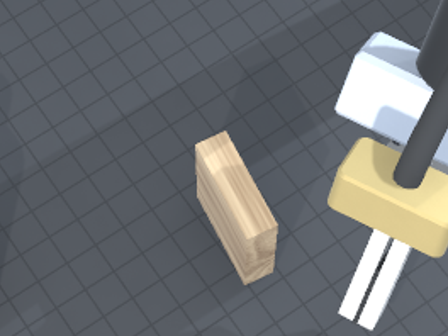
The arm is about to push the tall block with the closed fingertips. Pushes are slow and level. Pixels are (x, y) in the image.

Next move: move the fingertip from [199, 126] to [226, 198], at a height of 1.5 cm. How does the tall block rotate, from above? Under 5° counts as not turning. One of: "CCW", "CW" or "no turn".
no turn
